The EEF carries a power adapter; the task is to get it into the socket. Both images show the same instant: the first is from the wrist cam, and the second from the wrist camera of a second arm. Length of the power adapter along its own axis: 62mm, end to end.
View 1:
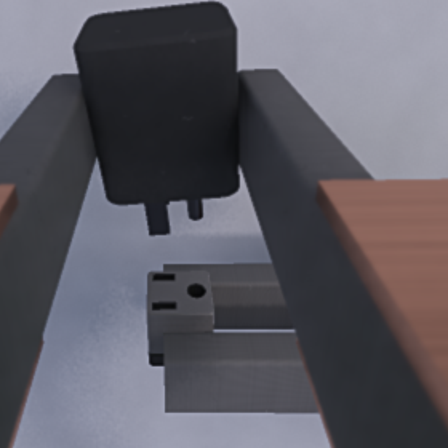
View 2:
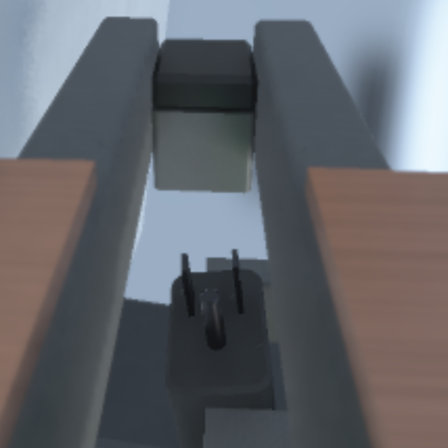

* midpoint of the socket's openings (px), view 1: [179, 290]
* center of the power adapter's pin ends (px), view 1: [176, 217]
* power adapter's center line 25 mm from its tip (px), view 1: [168, 151]
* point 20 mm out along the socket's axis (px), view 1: [178, 243]
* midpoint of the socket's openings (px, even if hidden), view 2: [203, 163]
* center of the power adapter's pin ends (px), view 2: [209, 275]
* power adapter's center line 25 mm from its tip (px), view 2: [220, 344]
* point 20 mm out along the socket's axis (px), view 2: [201, 238]
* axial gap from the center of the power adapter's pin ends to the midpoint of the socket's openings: 31.4 mm
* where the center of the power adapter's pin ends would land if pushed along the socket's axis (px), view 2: [212, 162]
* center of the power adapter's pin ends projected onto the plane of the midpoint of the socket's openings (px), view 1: [177, 295]
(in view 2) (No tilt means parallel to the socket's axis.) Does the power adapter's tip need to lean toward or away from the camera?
It needs to lean away from the camera.
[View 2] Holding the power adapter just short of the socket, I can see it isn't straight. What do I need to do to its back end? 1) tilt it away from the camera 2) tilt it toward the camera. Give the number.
2
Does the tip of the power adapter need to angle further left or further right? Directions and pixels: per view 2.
Further right
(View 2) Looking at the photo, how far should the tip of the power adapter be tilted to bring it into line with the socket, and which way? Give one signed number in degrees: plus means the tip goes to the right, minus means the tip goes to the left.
8°
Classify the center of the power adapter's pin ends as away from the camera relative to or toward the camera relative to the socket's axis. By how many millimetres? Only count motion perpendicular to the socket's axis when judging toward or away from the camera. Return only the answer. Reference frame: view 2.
0.6 mm away
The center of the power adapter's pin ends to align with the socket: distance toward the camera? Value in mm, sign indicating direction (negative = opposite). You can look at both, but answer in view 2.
0.6
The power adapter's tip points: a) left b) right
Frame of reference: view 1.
b
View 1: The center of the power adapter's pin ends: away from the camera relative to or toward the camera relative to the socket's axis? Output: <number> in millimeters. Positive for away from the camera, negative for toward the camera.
-2.1
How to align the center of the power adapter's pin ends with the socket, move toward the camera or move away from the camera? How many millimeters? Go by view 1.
2.1 mm away
